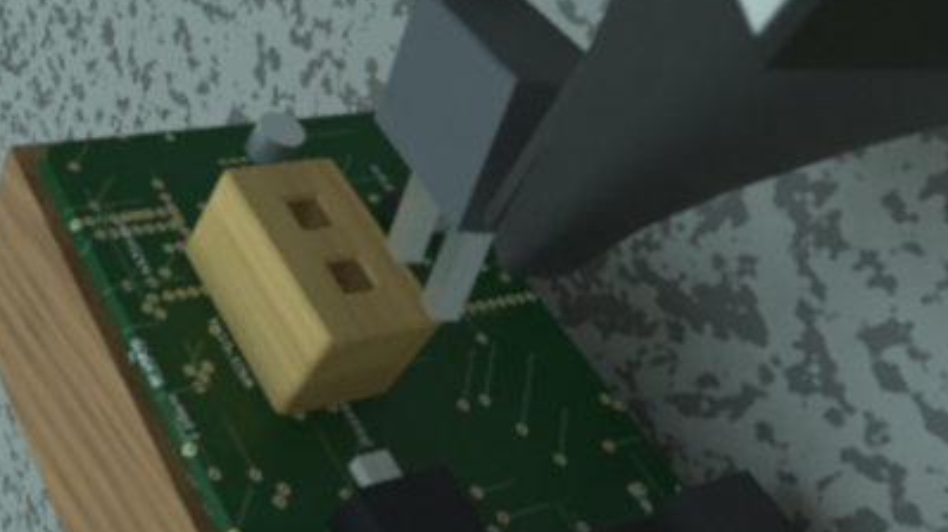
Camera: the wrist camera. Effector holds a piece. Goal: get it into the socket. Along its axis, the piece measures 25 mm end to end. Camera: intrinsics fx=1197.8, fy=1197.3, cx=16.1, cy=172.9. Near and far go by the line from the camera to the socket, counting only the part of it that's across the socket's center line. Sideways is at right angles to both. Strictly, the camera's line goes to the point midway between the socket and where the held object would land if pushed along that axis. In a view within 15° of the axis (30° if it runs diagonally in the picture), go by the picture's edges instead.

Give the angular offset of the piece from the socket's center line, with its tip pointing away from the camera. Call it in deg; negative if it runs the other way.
-7
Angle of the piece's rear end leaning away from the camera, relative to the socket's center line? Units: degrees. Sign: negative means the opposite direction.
7
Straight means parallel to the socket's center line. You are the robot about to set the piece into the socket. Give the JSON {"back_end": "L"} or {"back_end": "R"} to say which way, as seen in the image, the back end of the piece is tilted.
{"back_end": "L"}
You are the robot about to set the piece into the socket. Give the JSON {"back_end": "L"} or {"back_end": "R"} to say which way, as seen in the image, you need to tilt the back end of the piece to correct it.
{"back_end": "R"}
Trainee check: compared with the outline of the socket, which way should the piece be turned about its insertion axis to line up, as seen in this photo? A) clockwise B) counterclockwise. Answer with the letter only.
B
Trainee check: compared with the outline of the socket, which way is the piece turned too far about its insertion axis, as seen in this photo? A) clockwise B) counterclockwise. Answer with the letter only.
A
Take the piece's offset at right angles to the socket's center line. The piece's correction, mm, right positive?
-8.5 mm
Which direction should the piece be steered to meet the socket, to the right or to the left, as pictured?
It should be steered to the left.
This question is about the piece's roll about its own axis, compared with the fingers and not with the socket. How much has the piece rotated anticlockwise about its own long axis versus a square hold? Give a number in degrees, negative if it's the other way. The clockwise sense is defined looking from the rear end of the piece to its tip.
4
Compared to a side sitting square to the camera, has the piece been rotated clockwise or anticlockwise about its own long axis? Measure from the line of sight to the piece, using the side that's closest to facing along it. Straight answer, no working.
Anticlockwise
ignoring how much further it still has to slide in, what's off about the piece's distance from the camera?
it's too close
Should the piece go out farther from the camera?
Yes
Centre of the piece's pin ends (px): (420, 281)
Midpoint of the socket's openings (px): (331, 241)
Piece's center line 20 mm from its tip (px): (497, 83)
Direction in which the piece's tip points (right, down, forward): [-0.13, 0.84, 0.53]
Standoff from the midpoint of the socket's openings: 6.9 mm
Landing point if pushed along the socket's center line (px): (384, 328)
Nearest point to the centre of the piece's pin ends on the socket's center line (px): (362, 193)
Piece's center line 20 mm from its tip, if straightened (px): (542, 119)
